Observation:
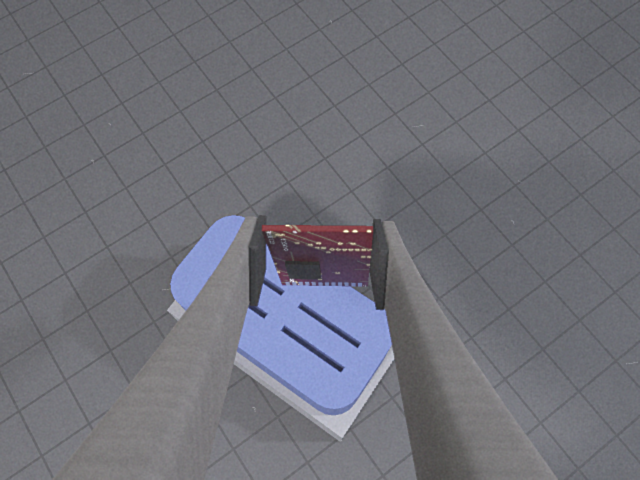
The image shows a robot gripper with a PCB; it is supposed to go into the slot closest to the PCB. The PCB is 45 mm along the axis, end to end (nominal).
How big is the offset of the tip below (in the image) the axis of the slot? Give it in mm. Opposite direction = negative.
-3.0
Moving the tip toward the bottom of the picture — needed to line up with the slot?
Yes
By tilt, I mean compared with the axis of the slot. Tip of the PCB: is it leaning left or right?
Right.
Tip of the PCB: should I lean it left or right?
Left.
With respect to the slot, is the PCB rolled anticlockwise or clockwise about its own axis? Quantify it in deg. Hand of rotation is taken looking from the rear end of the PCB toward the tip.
Anticlockwise, 33.2°
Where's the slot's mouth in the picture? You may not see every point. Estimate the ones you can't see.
(328, 324)
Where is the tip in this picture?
(324, 283)
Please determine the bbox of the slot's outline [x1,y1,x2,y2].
[297, 301, 361, 348]
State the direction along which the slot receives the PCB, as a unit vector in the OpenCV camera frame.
[0.01, 0.36, 0.93]
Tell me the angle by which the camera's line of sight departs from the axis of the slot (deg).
12.9°
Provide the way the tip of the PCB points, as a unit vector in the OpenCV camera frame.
[0.05, 0.36, 0.93]
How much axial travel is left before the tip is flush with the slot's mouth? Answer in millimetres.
Unclear from nearly end-on: probably 26 to 50 mm. A look from the side would help.
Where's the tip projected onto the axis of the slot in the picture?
(329, 293)
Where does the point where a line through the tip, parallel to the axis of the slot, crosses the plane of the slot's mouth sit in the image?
(325, 316)
